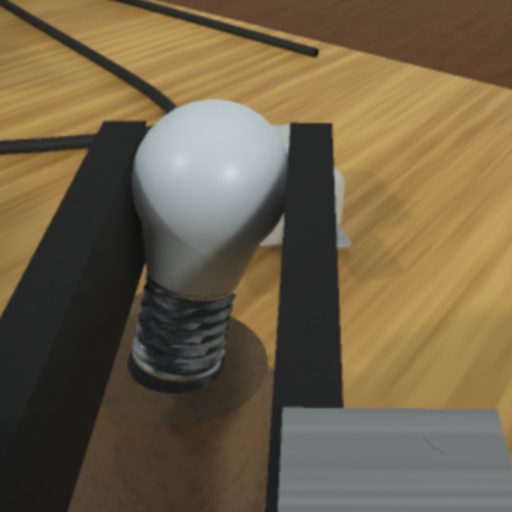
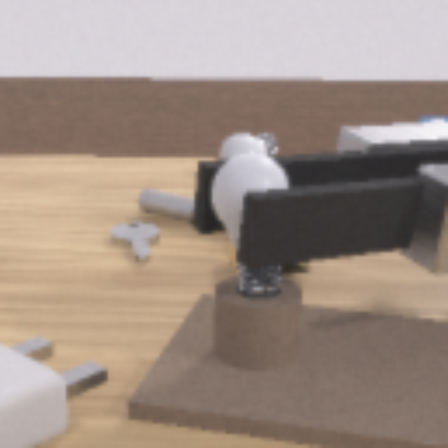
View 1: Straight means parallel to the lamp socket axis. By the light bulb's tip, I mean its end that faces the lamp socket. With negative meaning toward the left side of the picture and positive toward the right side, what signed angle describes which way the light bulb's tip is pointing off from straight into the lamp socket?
-8.3°

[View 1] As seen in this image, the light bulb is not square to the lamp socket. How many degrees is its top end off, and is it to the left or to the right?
8.3 degrees, to the right

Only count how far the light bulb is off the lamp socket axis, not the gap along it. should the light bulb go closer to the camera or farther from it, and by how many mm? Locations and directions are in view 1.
farther from the camera, 0.9 mm

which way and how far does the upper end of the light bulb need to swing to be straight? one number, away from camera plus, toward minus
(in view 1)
-5.7°

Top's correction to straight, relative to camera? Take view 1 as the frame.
5.7° toward the camera.
